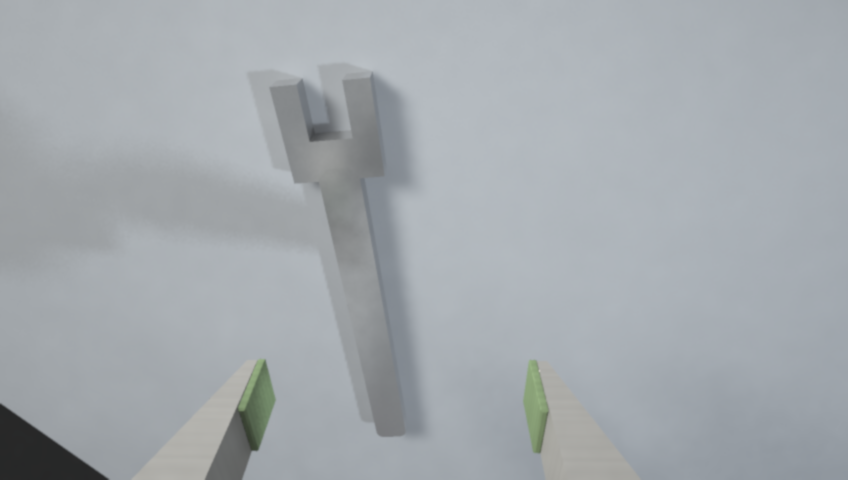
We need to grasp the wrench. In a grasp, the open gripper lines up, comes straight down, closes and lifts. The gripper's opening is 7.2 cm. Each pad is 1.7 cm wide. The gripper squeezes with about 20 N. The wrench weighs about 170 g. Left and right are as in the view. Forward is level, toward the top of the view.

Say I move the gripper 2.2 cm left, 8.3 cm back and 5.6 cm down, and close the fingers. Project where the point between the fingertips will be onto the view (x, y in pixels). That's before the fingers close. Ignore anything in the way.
(364, 410)

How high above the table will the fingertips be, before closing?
0.5 cm

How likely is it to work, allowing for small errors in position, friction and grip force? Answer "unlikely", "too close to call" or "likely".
likely

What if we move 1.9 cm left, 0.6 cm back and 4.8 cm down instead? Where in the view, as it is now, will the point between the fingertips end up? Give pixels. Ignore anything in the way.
(356, 291)

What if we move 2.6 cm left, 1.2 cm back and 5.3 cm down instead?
(340, 295)
